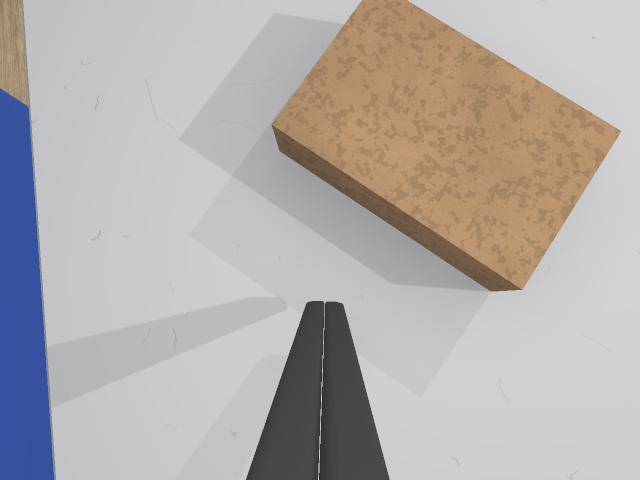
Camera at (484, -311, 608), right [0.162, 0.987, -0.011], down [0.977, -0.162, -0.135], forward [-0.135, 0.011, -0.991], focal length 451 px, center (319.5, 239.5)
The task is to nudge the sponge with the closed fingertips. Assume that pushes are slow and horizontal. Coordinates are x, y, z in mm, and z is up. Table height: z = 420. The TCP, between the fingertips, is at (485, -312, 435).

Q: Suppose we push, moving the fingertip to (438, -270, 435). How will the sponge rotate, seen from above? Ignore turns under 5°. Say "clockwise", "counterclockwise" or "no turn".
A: no turn

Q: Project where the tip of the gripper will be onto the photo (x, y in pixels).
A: (410, 170)
